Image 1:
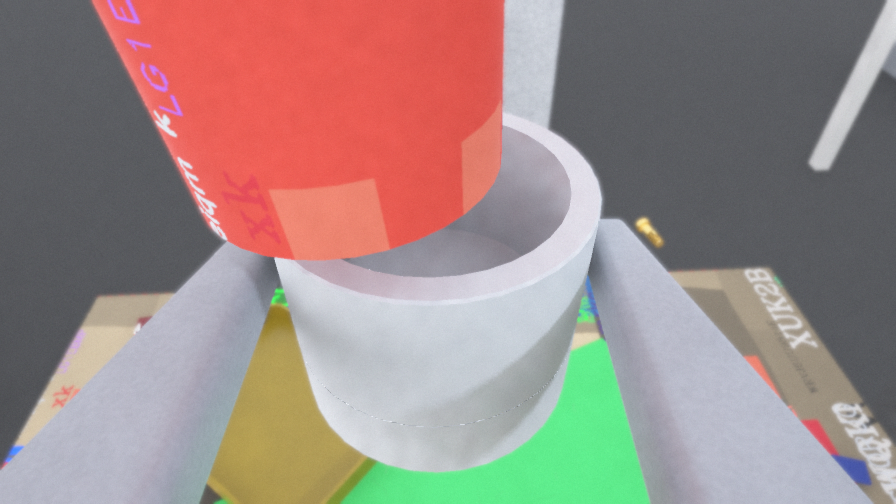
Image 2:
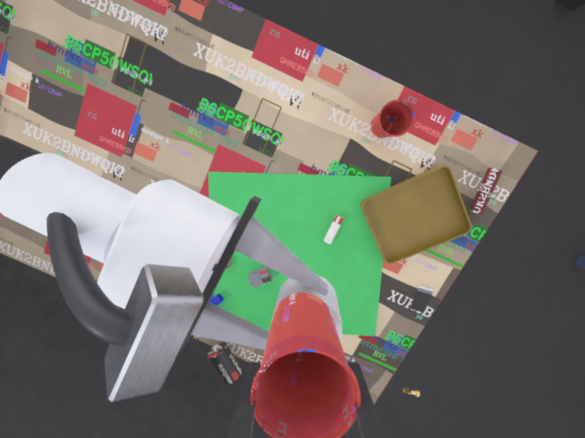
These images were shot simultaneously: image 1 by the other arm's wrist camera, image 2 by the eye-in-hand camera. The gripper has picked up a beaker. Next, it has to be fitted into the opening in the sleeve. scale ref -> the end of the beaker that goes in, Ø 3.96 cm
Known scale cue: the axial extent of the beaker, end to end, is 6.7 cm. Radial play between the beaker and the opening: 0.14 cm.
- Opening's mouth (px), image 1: (432, 181)
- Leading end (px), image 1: (352, 161)
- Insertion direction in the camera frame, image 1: [0.01, 0.74, 0.68]
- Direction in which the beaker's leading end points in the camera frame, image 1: [0.08, 0.75, 0.66]
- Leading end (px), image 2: (302, 320)
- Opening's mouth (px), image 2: (306, 329)
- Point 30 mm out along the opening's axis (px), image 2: (305, 358)
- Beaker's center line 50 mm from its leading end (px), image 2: (304, 372)
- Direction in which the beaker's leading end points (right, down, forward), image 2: [0.02, -0.14, 0.99]
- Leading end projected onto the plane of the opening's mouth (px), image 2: (302, 312)
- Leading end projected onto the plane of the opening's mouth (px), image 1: (360, 216)
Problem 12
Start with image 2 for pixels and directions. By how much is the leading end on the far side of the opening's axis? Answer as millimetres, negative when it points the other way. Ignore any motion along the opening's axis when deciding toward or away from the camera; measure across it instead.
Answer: -13
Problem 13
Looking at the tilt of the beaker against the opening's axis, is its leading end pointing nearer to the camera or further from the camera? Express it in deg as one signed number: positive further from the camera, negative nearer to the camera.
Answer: 3
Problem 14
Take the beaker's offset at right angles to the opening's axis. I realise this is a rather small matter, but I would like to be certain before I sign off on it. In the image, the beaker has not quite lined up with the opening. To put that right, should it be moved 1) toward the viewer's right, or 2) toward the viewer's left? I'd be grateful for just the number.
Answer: 1
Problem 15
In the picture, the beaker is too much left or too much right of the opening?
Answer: Too much left
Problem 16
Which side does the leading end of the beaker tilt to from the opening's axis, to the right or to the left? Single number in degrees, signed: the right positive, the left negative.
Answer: -3
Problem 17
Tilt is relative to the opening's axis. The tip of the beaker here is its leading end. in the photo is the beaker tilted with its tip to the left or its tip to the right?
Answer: left
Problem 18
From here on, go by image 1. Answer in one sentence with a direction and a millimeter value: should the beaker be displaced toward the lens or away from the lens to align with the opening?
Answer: It should be displaced 7 mm away from the lens.
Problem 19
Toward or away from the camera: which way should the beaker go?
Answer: Away from the camera
